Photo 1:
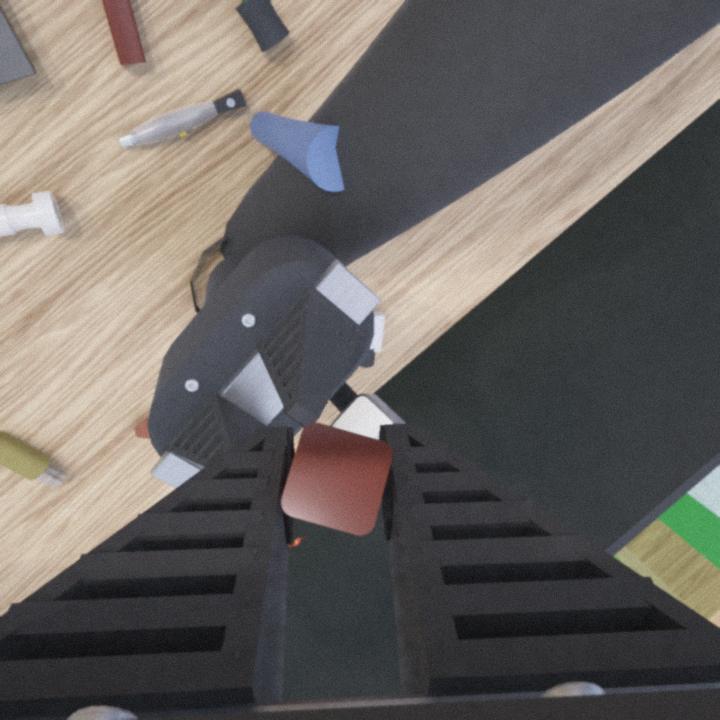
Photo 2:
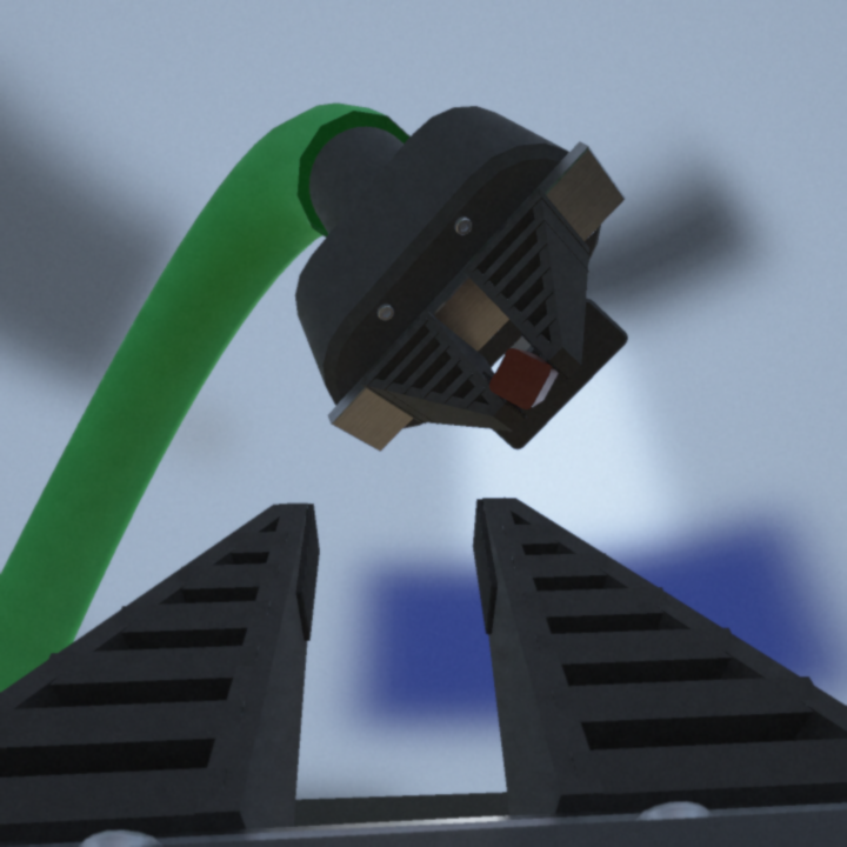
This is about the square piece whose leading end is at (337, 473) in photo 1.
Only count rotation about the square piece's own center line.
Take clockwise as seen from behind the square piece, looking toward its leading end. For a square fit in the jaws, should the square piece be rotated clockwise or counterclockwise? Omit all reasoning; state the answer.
counterclockwise
